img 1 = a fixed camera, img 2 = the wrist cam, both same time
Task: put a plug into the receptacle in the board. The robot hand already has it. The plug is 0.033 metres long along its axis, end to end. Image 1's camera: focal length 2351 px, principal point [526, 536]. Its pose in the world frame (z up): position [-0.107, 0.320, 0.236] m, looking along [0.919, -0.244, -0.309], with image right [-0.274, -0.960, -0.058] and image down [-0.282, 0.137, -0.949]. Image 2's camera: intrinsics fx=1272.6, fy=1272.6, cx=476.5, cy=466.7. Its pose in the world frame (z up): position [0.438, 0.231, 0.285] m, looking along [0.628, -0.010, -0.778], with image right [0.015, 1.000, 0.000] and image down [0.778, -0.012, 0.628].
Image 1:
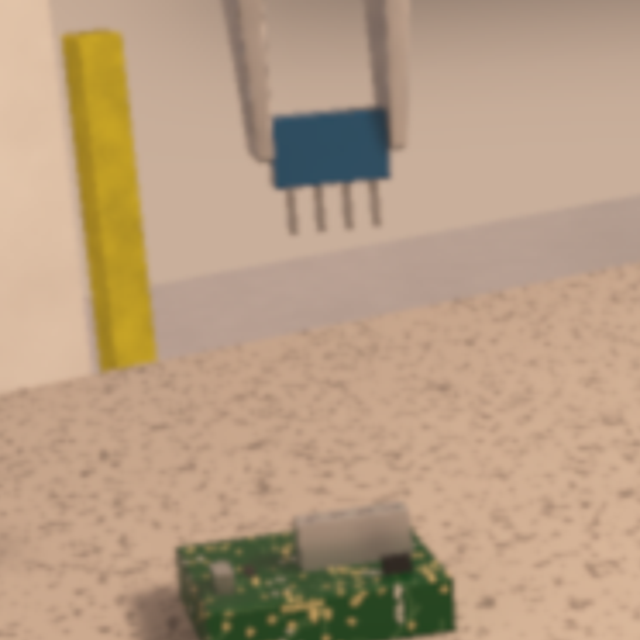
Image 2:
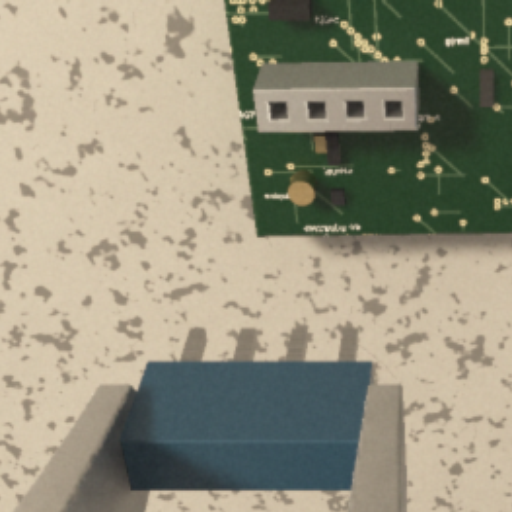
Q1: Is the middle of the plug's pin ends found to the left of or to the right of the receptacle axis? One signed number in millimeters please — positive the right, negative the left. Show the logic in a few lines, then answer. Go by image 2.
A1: Leading end at [274, 334], receptacle at [335, 111]
Gap along the axis ≈ 82.9 mm
Pushed straight in, it lands at [324, 117]
Its miss has a component of 10.3 px to the left
Scale that way ≈ 4.88 px/mm
Offset = 10.3 / 4.88 = 2.1 mm
Final answer: -2.1

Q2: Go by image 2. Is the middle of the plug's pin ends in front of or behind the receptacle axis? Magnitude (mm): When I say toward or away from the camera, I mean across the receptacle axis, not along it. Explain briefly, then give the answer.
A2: Image 2: leading end at [274, 334], receptacle at [335, 111]
Image 1: leading end at [335, 230], receptacle at [350, 512]
Let g be the gap along the axis, d the offset away from image 2's camera, and s the offset to the right in image 2
s ≈ -2.1 mm
In image 2 it looks 35.5 mm out along the axis: 0.41 g + 0.91 d + 0.01 s = 35.5
In image 1 it looks 79.8 mm out along the axis: 0.96 g + 0.29 d + 0.03 s = 79.8
Solving: g = 82.6 mm, d = 1.8 mm
Final answer: 1.8 mm behind

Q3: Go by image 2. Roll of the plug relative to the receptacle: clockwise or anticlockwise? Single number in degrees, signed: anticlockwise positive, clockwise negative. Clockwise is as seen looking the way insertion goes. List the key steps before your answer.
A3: Across its leading end, its midline runs from [191, 334] to [358, 334]
Matched to the receptacle, that would run from [191, 335] to [358, 333]
So it's rolled about 1° clockwise
Final answer: -1

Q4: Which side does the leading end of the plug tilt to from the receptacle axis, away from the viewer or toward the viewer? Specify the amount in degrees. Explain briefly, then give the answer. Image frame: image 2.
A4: If it were straight, the plug would be seen about 34° from end-on
It's seen about 34° from end-on
Its back end leans 34 - 34 = 0°
Final answer: 0 deg
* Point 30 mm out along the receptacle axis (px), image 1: [342, 413]
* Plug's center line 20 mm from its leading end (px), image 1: [329, 159]
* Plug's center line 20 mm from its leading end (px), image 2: [257, 409]
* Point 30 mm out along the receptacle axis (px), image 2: [322, 176]
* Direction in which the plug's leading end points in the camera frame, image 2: [0.00, -0.63, 0.78]
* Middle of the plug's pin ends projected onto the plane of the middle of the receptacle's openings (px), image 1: [358, 509]

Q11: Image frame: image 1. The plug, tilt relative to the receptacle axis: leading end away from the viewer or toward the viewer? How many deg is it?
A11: 0 deg

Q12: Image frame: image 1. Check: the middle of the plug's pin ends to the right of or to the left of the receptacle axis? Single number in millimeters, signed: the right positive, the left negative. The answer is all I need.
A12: 2.3

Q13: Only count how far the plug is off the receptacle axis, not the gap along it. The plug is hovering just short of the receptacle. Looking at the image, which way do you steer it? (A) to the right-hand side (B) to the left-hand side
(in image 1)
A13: B
